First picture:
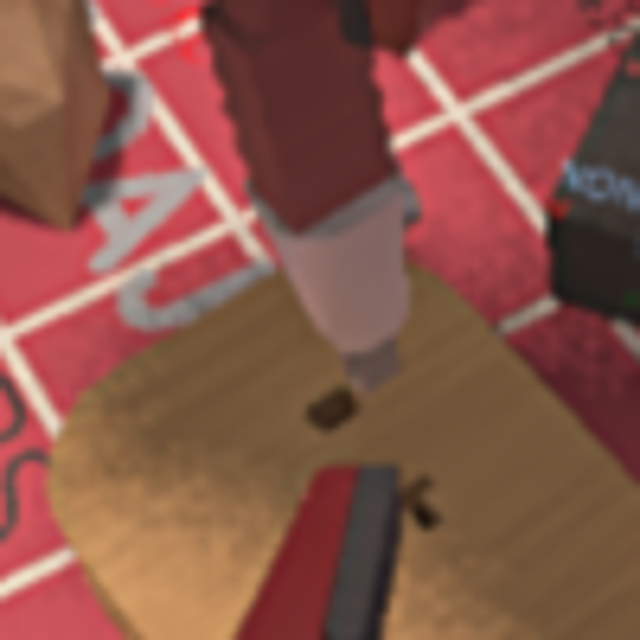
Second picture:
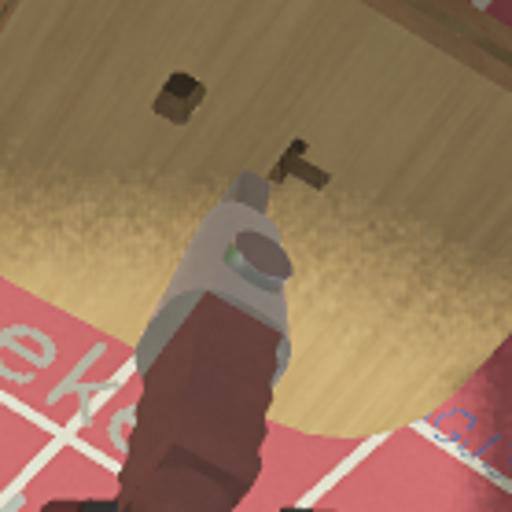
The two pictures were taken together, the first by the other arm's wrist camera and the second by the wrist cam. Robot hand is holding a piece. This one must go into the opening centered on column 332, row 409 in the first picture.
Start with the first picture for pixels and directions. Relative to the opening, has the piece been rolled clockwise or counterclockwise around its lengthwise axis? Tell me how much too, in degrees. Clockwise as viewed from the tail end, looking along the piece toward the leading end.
Counterclockwise, 1°

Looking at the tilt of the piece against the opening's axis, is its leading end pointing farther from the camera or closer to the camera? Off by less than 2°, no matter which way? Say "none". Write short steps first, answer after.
If it were straight, the piece would be seen about 35° from end-on
It's seen about 38° from end-on
Its tail end leans 38 - 35 = 3° farther from the camera, so its leading end points closer to the camera
Answer: Closer

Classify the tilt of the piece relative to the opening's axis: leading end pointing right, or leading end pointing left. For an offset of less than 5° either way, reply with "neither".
neither

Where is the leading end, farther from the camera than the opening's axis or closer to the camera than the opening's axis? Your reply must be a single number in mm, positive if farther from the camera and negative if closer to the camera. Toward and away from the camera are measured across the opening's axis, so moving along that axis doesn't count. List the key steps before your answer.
The first picture: leading end at [374, 372], opening at [332, 409]
The second picture: leading end at [245, 193], opening at [179, 99]
Let g be the gap along the axis, d the offset away from the first picture's camera, and s the offset to the right in the first picture
s ≈ 4.3 mm
In the first picture it looks 2.2 mm out along the axis: 0.56 g + 0.83 d - 0.02 s = 2.2
In the second picture it looks 7.0 mm out along the axis: 0.5 g - 0.64 d - 0.58 s = 7.0
Solving: g = 12.1 mm, d = -5.4 mm
Answer: -5.4
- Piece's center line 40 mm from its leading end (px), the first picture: [284, 28]
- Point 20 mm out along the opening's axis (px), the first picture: [299, 277]
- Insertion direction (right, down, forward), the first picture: [0.01, 0.49, 0.87]
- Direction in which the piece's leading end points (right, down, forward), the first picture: [0.05, 0.53, 0.85]
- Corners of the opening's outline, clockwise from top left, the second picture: [176, 69], [209, 88], [181, 128], [148, 109]
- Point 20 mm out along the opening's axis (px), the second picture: [160, 223]
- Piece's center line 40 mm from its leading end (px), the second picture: [186, 481]
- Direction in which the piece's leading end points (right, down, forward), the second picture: [0.15, -0.65, 0.74]
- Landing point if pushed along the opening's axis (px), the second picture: [252, 120]
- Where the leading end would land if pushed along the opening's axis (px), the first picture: [390, 447]

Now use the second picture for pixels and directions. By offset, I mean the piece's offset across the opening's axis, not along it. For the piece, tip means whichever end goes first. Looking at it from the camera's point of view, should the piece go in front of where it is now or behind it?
front

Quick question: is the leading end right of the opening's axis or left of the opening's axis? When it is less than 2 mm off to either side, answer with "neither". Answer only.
Right

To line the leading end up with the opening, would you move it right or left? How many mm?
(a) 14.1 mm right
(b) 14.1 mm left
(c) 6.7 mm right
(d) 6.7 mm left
d
